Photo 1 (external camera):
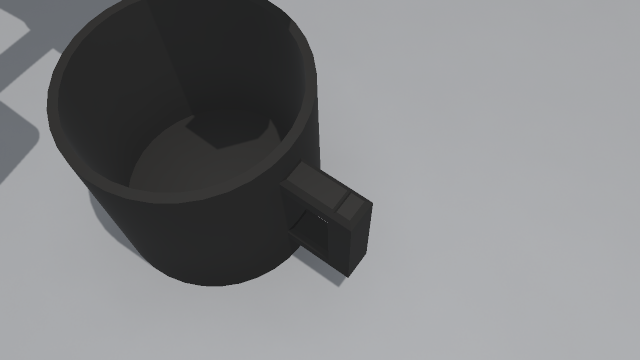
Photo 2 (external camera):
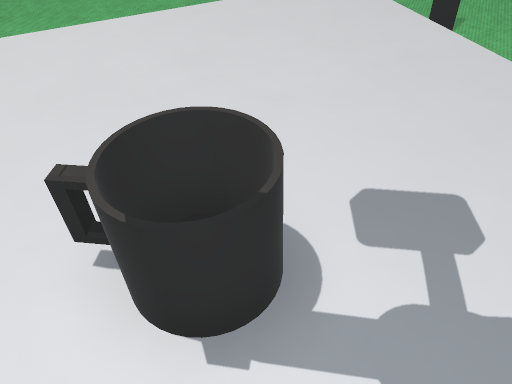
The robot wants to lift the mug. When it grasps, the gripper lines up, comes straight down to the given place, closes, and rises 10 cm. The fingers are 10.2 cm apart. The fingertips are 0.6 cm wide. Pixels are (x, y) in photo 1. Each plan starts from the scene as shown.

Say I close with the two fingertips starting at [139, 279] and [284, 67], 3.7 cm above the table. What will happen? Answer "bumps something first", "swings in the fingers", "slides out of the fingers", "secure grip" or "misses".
secure grip

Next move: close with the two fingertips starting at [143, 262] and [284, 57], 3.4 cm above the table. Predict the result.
It's held firmly, and lifts cleanly.

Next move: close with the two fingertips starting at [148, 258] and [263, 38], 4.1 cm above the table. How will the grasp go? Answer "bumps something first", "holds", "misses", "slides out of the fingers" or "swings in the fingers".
holds
